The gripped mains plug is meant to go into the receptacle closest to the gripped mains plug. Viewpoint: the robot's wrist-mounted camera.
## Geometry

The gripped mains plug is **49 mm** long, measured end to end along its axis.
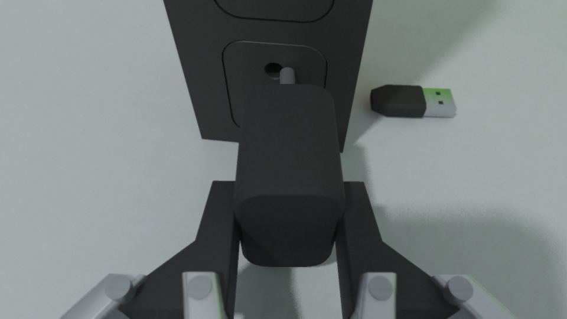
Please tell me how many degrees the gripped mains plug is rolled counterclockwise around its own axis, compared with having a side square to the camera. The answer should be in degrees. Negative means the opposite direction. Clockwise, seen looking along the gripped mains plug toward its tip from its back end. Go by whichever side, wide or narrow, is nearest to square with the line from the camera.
-2

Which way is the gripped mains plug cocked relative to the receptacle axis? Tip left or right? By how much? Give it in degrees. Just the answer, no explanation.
8° left

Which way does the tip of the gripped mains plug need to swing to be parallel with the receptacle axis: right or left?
Right

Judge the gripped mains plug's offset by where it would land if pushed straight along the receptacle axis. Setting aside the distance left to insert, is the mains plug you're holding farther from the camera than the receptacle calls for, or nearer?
Nearer

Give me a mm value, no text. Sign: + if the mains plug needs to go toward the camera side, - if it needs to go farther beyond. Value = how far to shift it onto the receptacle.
-1.1

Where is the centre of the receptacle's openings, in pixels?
(274, 94)

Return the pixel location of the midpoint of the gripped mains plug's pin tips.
(286, 95)

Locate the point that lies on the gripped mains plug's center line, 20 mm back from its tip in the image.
(287, 144)

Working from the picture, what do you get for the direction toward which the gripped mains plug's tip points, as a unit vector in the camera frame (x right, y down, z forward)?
[0.00, -0.80, 0.60]

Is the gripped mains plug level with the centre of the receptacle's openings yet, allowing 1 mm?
Yes

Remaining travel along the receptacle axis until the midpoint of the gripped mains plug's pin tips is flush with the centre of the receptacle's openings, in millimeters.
0.4 mm

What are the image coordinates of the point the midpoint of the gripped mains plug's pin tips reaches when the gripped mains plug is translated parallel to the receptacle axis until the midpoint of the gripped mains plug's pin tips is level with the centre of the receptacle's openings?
(286, 94)

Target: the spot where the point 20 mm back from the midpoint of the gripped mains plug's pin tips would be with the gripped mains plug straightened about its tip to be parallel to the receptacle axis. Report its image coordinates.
(277, 143)
